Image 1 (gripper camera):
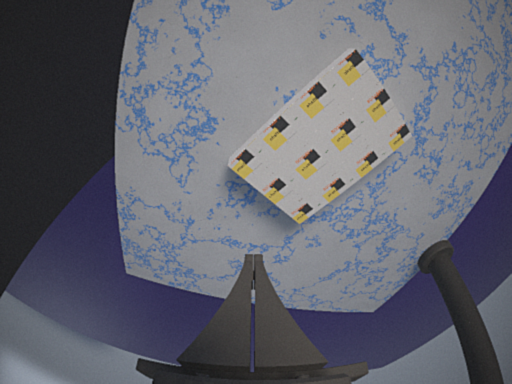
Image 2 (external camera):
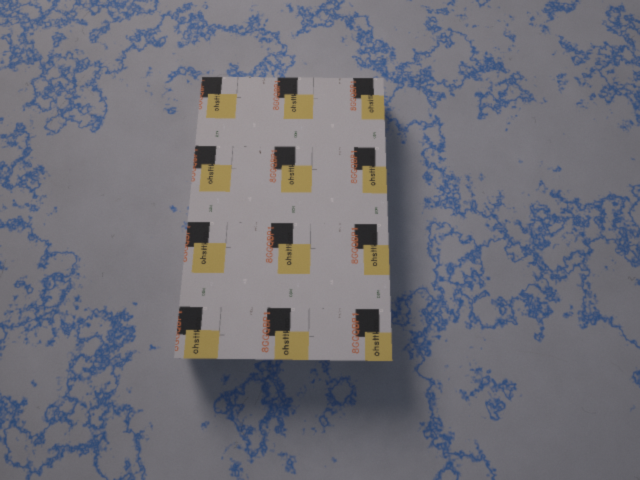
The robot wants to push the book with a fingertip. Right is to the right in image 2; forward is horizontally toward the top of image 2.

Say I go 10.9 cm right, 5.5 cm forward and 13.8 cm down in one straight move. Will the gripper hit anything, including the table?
No.
